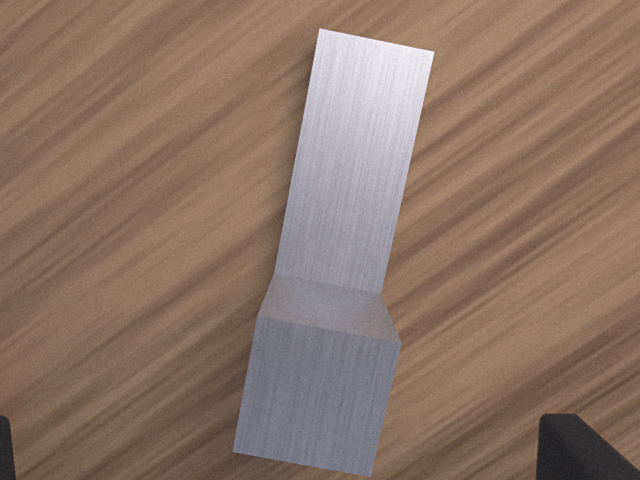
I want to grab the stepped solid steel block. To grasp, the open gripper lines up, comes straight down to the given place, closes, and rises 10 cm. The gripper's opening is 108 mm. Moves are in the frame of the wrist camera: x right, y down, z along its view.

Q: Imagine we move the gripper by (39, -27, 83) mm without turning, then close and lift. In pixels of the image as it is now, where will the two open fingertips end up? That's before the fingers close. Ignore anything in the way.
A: (254, 294) and (552, 292)

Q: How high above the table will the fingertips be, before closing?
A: 25 mm

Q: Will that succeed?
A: Yes
